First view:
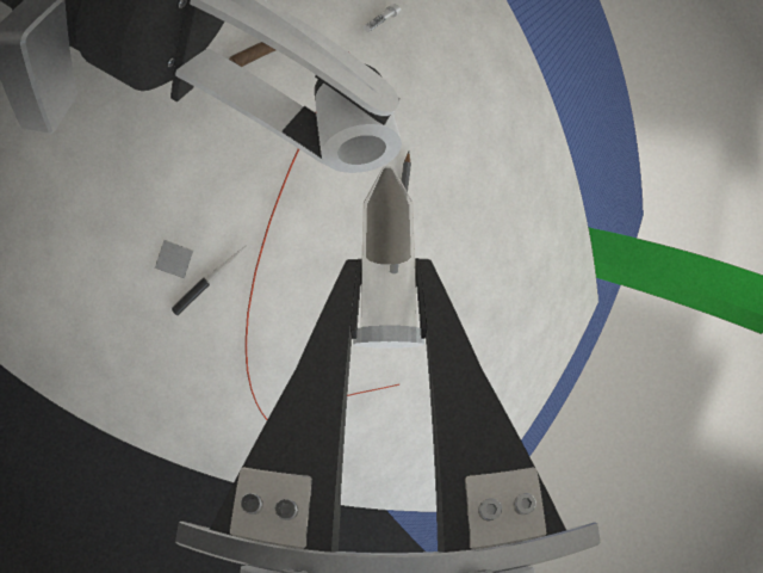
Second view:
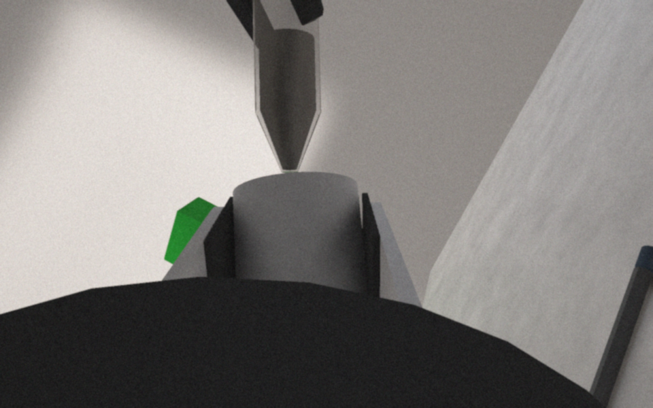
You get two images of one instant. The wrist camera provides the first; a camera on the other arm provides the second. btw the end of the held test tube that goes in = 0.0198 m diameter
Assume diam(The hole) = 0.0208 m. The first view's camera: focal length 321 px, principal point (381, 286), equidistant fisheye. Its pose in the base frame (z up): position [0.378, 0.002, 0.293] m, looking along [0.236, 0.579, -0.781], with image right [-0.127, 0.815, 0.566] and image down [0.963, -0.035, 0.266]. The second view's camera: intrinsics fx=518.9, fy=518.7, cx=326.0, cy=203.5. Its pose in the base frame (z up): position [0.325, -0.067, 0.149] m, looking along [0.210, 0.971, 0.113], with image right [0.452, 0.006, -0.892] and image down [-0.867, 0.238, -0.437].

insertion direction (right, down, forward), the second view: [0.08, 0.97, -0.24]
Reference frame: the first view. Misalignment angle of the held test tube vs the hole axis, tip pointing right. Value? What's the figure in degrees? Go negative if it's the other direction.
+10
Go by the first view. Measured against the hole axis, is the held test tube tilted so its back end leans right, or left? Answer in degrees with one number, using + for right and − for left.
-10
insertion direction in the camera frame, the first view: [-0.19, -0.96, 0.21]
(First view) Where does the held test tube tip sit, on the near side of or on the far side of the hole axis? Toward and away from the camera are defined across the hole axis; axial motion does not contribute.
far side
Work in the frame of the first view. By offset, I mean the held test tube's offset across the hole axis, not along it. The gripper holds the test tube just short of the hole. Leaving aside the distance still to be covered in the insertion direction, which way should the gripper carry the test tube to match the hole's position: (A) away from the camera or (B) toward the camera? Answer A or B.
B
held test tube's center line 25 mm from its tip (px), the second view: (287, 88)
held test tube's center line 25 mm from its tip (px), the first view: (388, 220)
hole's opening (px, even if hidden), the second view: (295, 190)
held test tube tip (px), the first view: (387, 169)
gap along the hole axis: 8.7 mm
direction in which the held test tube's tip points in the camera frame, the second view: [0.03, 1.00, -0.05]
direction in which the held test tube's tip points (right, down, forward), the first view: [0.00, -0.96, 0.27]
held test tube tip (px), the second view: (289, 172)
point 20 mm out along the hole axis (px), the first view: (370, 190)
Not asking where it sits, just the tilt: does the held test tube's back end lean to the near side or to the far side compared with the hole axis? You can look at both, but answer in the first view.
near side
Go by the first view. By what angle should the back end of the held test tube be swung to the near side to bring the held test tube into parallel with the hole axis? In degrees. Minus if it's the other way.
-5
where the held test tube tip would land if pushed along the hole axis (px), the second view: (291, 200)
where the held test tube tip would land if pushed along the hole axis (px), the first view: (383, 152)
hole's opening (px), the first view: (361, 150)
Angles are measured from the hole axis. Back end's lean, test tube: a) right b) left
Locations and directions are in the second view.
a
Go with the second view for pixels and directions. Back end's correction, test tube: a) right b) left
b
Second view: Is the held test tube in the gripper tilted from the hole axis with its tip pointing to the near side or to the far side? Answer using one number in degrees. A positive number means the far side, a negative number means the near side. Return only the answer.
+11
